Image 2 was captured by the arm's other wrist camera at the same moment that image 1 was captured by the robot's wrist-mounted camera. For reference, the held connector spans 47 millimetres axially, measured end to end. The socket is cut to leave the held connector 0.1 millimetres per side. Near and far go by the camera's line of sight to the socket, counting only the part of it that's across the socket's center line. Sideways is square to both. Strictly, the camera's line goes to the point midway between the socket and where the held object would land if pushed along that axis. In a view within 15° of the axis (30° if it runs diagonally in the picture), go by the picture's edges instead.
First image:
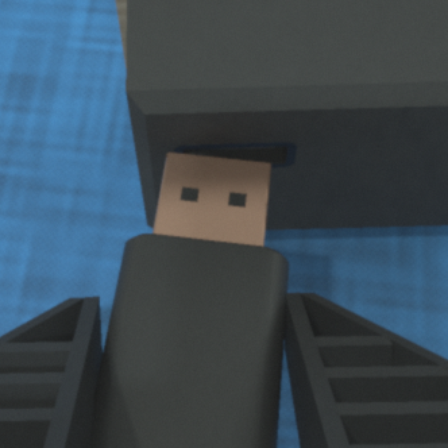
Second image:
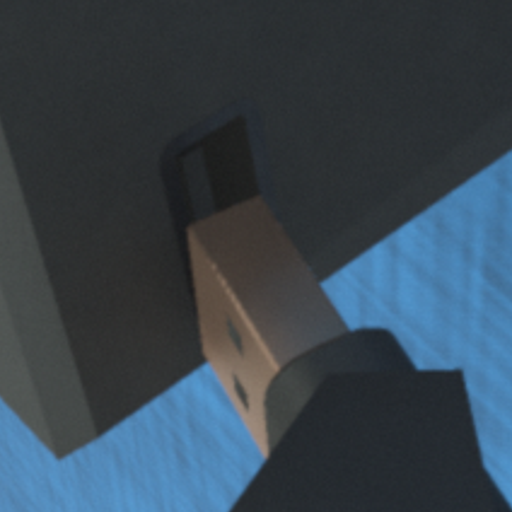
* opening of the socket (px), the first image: (235, 156)
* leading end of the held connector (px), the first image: (218, 168)
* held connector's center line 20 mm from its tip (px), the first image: (197, 324)
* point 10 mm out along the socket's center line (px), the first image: (239, 236)
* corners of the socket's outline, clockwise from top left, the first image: (182, 148), (288, 145), (285, 163), (183, 166)
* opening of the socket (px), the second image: (226, 212)
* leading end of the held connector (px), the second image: (230, 274)
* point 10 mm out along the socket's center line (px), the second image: (335, 301)
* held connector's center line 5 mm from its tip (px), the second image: (269, 338)
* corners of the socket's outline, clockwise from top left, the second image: (173, 154), (243, 111), (273, 265), (209, 308)
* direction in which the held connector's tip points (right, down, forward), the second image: [-0.52, -0.59, 0.62]
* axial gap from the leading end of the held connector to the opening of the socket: 2.3 mm
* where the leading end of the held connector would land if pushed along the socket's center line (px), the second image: (206, 254)
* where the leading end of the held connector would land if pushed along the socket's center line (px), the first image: (217, 149)
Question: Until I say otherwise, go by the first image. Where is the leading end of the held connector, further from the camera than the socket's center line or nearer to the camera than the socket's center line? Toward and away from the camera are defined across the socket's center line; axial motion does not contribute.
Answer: nearer
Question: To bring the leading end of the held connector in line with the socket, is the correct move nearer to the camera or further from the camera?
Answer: further
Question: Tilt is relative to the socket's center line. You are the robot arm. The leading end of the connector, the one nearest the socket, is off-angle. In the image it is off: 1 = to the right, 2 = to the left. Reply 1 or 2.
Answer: 1
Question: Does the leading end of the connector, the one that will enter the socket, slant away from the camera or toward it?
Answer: away
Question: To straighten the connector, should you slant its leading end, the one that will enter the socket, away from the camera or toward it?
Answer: toward
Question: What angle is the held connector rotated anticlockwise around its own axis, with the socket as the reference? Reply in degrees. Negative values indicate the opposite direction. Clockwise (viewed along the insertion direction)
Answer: -1
